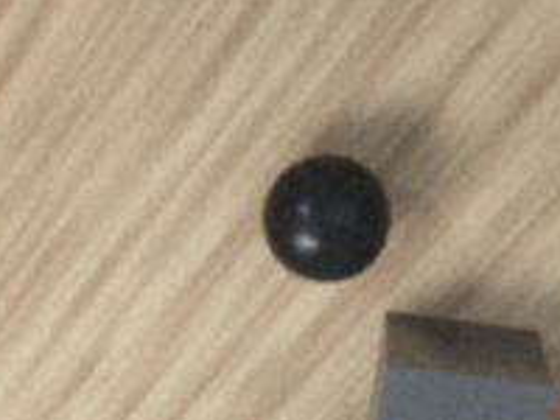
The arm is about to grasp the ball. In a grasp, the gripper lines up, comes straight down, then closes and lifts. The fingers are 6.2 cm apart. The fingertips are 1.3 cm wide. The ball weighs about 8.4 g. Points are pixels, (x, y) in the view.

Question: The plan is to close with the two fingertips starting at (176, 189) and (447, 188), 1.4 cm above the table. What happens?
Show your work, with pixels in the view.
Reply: Way in: clear.
The fingers overlap it by 1.6 cm from their tips.
Width at the pads: 3.0 cm
Once gripped, the pads press on it head-on.
Weight: about 8.4 g
Center of mass: (326, 218), 0.7 cm horizontally from the middle of where it's gripped
The pads can hold that.
Answer: It's held firmly, and lifts cleanly.
